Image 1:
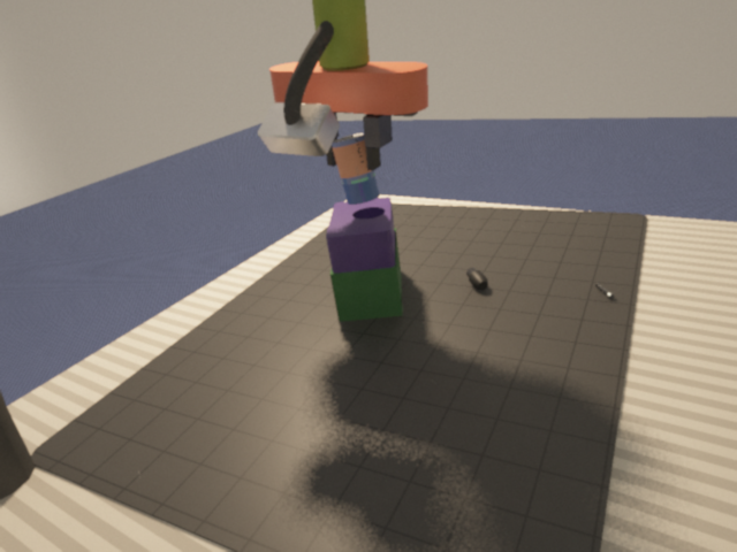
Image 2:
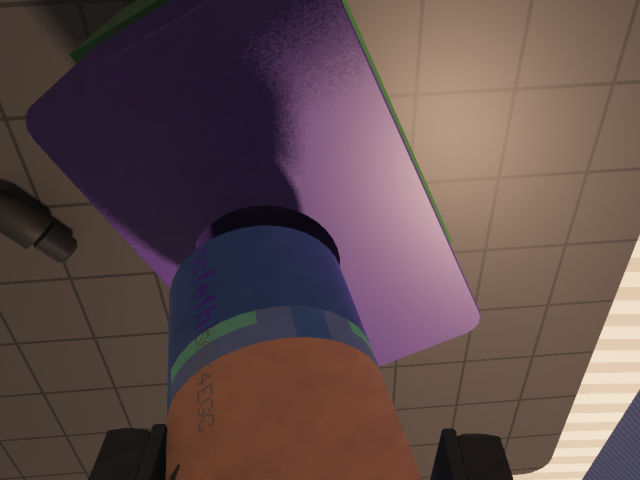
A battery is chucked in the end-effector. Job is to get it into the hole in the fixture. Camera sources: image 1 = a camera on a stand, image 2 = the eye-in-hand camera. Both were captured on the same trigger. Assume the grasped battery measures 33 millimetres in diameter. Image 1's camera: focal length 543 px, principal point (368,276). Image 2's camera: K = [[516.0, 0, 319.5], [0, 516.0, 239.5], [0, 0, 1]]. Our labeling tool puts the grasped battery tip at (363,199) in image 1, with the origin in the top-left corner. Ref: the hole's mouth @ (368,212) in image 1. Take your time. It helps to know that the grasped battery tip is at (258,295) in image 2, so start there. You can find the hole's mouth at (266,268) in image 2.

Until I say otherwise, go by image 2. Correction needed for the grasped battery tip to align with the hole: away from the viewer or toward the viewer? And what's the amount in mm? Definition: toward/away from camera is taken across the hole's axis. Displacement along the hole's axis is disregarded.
Away, 7 mm
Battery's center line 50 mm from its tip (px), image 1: (350,149)
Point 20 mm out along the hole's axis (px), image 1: (366,194)
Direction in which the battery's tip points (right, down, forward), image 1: [0.24, 0.91, 0.34]
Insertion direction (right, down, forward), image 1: [0.13, 0.88, 0.45]
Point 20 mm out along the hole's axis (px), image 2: (264,332)
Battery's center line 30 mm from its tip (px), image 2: (283,433)
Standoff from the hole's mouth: 17 mm
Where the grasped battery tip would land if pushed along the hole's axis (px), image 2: (261,243)
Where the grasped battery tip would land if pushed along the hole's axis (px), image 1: (366,215)
